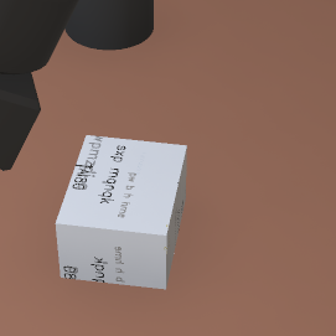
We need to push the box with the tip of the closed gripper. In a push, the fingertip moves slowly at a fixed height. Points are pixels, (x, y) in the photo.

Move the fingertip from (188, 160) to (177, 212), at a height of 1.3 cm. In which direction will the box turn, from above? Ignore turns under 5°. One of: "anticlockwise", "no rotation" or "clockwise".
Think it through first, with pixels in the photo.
In the photo, it goes mostly down.
The center of mass is at (125, 210). Projected to the push's height, it's at (125, 217).
The push's line passes right of the center of mass.
Pushing down, right of the center of mass, turns it clockwise.
Answer: clockwise
